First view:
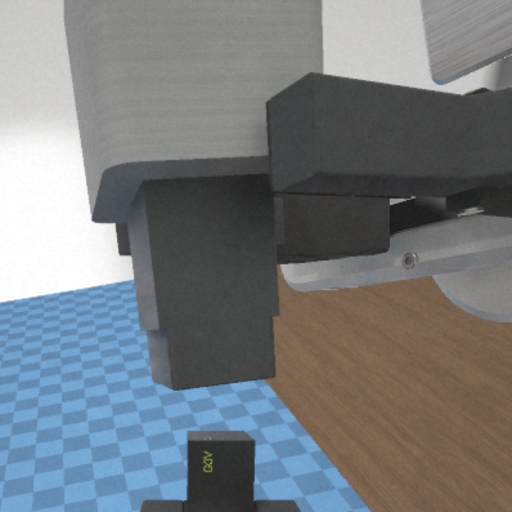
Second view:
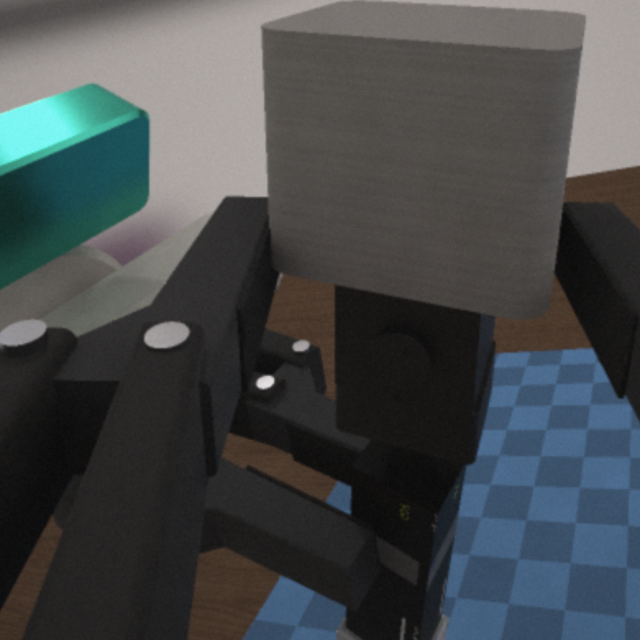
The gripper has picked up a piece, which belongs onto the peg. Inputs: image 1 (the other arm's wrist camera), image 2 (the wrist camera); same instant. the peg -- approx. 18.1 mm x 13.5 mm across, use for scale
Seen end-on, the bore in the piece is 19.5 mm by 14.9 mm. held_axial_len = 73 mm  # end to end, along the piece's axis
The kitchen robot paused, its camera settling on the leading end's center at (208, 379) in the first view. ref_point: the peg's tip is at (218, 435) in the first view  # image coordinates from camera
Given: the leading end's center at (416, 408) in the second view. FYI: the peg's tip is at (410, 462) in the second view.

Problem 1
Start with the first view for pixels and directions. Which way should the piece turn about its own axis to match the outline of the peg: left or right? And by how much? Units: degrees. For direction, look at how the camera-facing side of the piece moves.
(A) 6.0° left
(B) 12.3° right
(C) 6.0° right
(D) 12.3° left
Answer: D
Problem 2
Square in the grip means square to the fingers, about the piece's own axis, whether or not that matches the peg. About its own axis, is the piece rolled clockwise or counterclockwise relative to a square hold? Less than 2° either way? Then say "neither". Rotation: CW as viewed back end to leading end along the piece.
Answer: Clockwise
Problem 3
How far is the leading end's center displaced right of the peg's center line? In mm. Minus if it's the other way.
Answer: -2
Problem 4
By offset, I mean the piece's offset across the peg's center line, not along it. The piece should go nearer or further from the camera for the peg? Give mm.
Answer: Further, 1 mm.
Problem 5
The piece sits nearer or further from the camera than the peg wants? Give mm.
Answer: Nearer, 1 mm.
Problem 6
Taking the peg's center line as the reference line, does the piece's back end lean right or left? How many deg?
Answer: Left, 5.6°
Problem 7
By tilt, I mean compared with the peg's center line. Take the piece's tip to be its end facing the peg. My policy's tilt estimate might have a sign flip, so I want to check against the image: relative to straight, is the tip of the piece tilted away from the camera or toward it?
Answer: The tip is tilted away from the camera.
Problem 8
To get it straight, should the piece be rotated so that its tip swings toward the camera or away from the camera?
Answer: Toward the camera
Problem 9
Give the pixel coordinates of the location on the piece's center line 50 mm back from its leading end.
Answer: (185, 109)
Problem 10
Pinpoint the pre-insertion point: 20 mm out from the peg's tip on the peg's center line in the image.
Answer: (219, 340)
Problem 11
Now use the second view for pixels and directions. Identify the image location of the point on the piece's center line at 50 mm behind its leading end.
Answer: (428, 159)
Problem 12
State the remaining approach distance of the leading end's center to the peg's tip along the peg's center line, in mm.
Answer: 12 mm
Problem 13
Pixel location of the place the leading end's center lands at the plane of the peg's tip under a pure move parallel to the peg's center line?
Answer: (411, 451)
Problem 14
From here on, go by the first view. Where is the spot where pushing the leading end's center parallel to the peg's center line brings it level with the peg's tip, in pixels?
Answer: (208, 435)
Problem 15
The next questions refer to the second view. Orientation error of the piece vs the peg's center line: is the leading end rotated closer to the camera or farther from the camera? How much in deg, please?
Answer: Closer, 7.6°
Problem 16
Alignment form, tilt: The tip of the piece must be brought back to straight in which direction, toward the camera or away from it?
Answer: The tip must be brought back 7.6° away from the camera.
